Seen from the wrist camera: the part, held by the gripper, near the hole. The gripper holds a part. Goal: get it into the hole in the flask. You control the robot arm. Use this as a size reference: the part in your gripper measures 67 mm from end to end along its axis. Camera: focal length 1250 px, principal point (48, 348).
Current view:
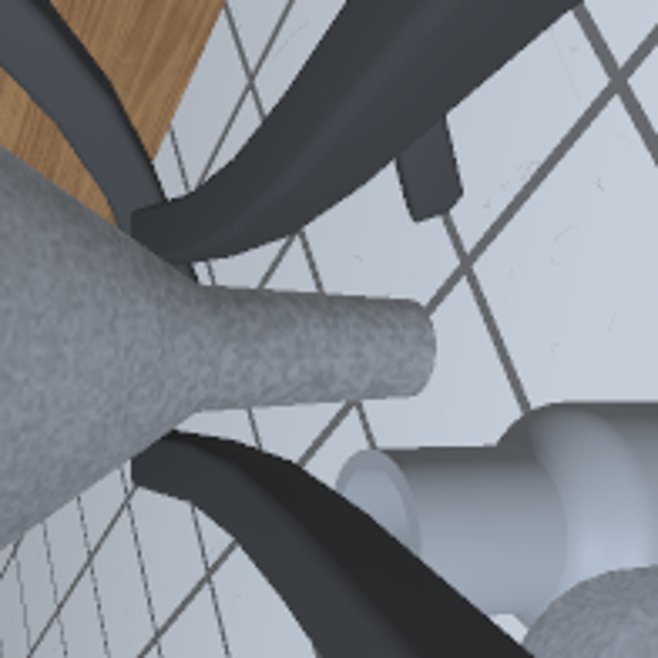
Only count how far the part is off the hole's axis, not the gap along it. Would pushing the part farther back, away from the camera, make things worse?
No
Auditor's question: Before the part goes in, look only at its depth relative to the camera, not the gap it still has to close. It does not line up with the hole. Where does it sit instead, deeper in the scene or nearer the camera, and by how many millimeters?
Nearer the camera, 10.4 mm
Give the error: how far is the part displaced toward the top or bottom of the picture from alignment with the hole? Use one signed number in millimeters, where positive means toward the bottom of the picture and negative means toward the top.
-21.6 mm
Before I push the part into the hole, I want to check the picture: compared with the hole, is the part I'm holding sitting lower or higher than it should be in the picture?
higher
